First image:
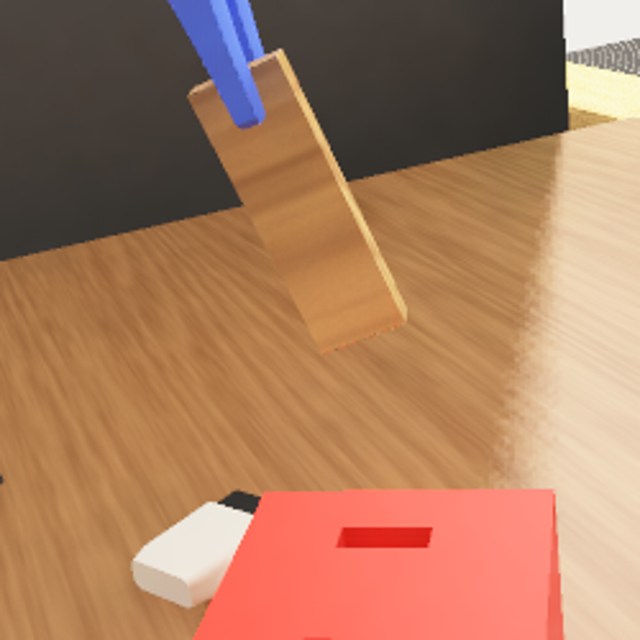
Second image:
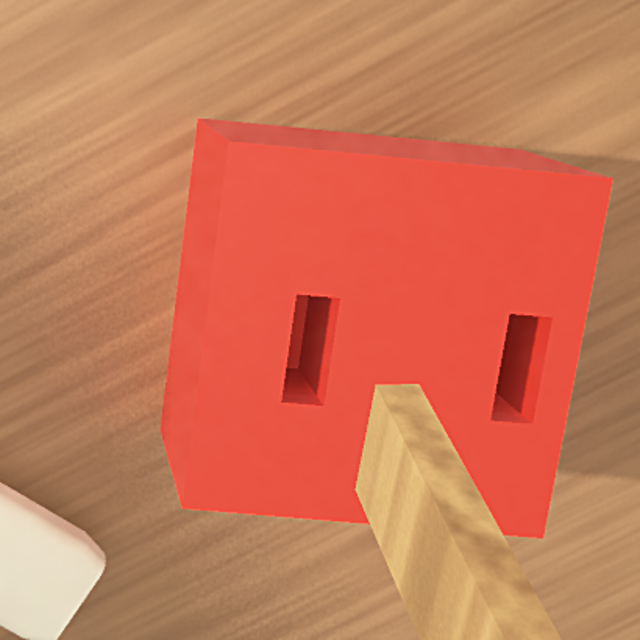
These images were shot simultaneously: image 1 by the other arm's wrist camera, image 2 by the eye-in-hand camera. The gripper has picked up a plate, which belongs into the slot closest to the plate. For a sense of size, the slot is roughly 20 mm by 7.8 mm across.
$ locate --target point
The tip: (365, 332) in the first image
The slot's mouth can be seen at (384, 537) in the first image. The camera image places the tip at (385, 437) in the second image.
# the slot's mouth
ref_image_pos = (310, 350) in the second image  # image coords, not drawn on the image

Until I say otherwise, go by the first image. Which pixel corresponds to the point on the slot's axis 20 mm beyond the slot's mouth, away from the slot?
(373, 455)

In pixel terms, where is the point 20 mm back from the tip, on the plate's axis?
(321, 246)

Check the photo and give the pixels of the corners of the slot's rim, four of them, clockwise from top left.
(342, 527), (432, 527), (428, 547), (335, 547)

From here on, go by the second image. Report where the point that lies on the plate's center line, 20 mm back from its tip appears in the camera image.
(434, 536)

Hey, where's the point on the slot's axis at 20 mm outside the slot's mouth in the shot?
(337, 385)

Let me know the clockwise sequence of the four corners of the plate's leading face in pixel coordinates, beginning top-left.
(375, 383), (418, 383), (395, 487), (354, 488)

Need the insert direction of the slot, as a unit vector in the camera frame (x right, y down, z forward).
[-0.02, -0.21, 0.98]

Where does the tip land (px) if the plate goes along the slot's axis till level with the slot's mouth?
(311, 342)

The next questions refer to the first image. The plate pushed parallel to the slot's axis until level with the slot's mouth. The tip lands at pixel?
(391, 537)

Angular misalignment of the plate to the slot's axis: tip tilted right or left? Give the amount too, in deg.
Right, 18°

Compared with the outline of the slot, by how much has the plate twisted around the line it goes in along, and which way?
Anticlockwise, 4°.

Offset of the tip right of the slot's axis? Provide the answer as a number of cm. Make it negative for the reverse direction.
0.1

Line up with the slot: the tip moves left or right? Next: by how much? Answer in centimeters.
Left, 0.1 cm

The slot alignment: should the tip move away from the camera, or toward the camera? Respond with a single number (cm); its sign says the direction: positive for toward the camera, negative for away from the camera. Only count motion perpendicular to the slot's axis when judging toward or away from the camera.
0.0

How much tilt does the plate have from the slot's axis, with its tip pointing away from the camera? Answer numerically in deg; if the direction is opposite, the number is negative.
1

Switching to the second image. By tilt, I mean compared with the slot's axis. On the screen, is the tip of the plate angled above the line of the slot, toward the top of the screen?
Yes

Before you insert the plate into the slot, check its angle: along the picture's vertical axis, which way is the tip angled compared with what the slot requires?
Up

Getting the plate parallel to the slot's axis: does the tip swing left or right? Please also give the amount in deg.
Right, 3°

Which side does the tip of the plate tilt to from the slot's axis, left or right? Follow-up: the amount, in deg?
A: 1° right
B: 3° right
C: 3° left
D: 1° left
C
